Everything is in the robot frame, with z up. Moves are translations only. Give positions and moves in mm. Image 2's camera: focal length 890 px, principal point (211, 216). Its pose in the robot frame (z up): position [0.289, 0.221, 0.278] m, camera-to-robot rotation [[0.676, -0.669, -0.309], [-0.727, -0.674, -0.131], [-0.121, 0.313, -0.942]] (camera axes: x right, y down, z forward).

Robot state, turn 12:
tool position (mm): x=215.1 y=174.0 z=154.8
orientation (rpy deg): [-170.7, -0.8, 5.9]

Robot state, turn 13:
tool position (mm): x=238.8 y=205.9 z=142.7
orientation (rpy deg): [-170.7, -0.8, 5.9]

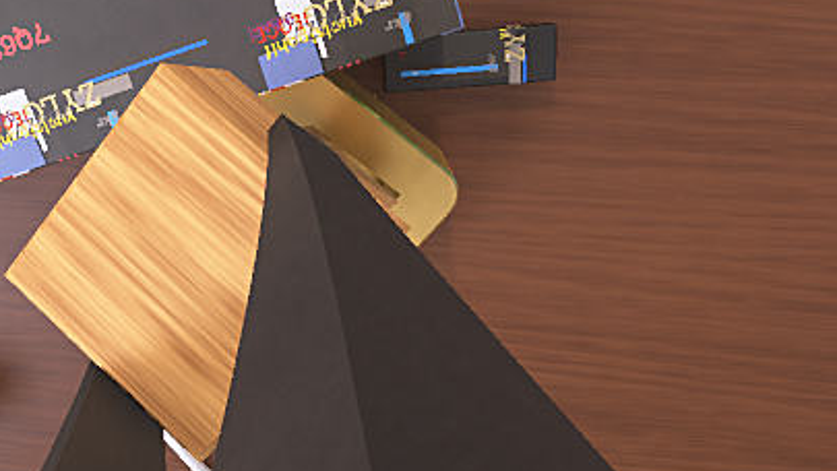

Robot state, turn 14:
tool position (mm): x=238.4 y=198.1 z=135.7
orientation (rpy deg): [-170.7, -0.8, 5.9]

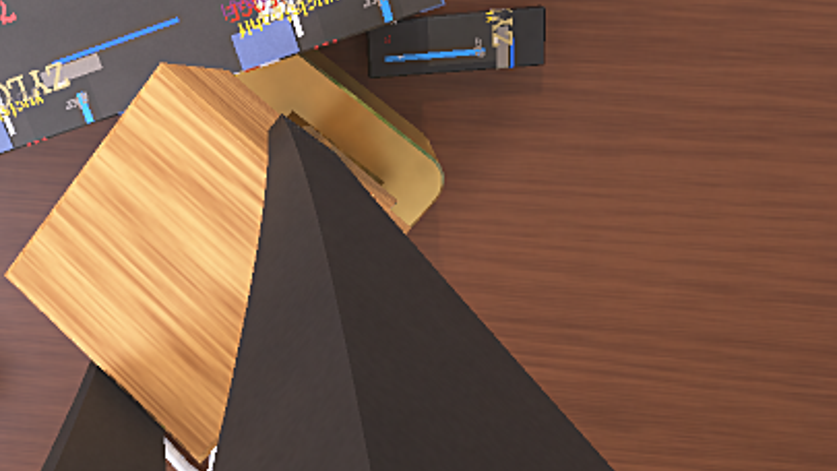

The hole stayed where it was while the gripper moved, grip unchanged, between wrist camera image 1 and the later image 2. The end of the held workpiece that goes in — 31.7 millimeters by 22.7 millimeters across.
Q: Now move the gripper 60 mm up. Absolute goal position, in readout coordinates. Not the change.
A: x=238.4 y=198.1 z=195.7
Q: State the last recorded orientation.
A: [-170.7, -0.8, 5.9]
